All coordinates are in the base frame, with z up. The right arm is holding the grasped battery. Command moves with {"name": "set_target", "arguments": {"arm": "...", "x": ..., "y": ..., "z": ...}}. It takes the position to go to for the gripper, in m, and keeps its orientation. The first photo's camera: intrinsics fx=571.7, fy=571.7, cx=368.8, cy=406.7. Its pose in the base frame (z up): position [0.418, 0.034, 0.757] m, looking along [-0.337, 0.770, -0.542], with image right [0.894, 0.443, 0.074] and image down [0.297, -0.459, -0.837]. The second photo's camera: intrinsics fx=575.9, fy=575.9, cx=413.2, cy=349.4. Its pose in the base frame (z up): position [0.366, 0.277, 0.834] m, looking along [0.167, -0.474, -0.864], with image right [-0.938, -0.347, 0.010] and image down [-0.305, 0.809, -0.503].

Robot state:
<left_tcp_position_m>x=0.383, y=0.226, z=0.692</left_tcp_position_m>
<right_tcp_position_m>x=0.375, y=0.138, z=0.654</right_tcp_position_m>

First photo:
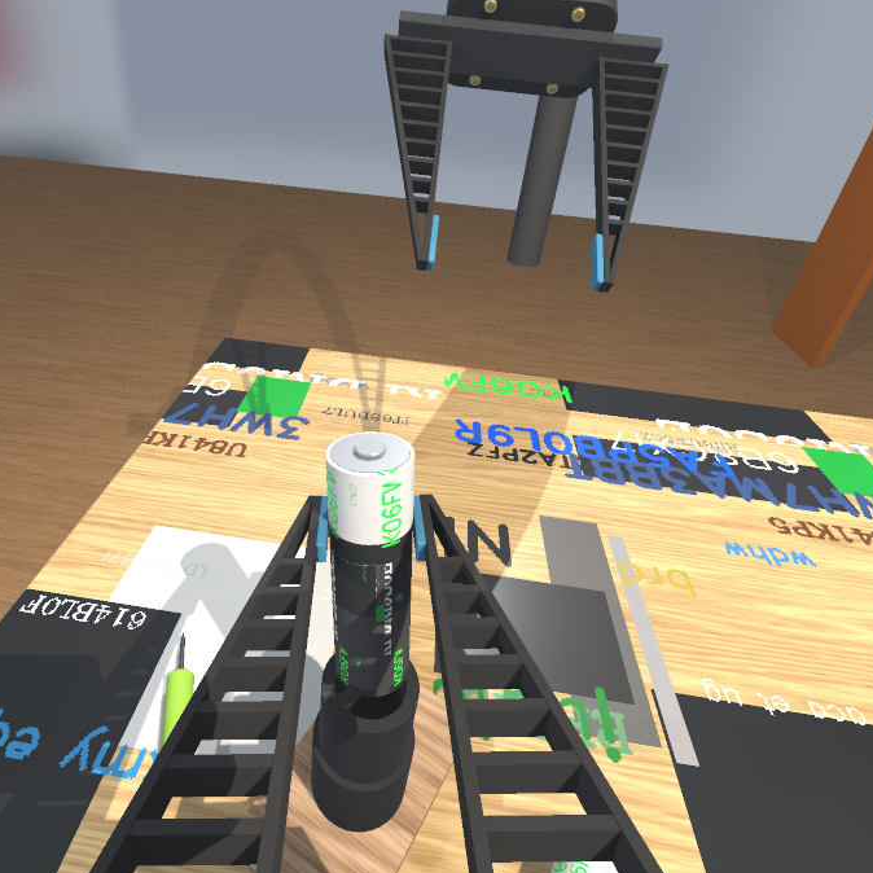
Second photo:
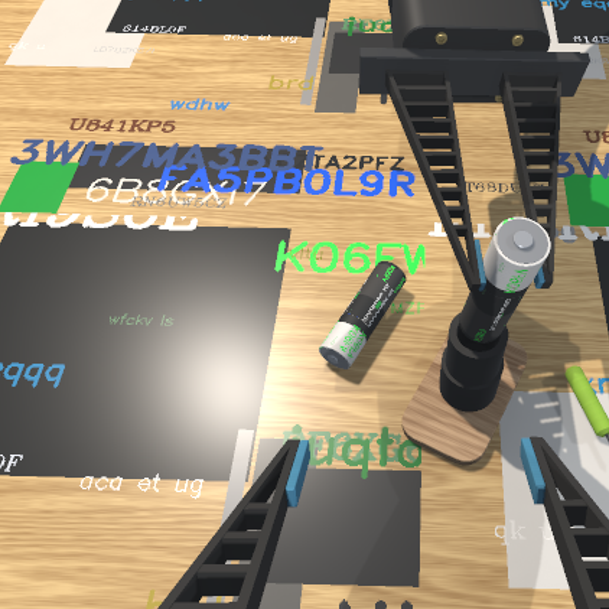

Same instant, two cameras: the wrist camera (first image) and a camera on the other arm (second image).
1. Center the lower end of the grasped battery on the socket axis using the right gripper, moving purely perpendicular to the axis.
{"name": "set_target", "arguments": {"arm": "right", "x": 0.375, "y": 0.138, "z": 0.654}}
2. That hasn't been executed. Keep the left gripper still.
{"name": "set_target", "arguments": {"arm": "left", "x": 0.383, "y": 0.226, "z": 0.692}}
